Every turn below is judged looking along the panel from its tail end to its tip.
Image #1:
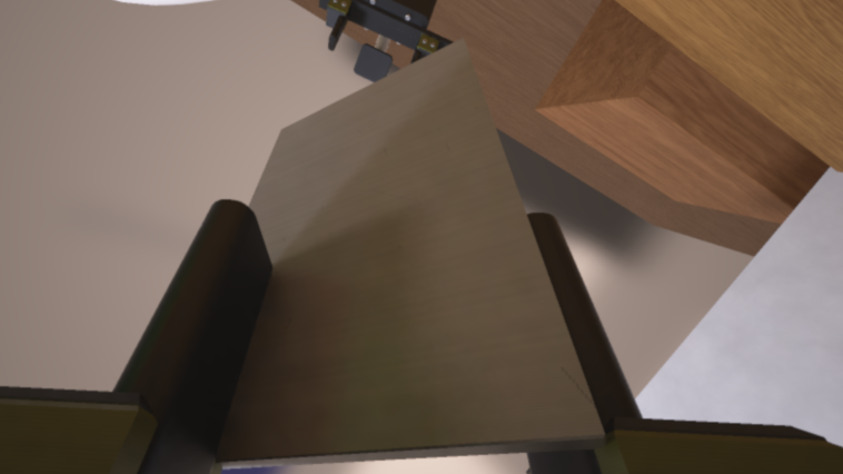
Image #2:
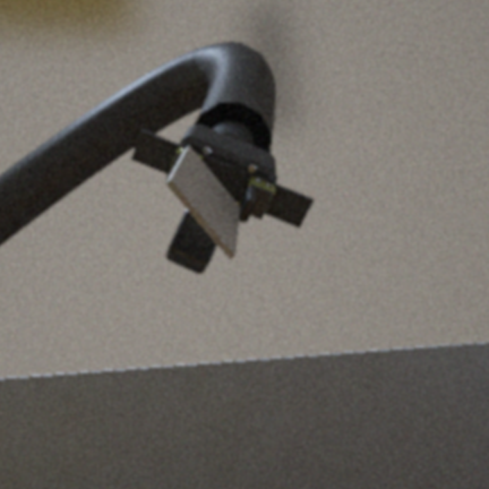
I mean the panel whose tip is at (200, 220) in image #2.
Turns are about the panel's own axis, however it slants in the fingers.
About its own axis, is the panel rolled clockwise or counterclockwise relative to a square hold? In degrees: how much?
29 degrees counterclockwise
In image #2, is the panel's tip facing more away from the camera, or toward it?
Toward
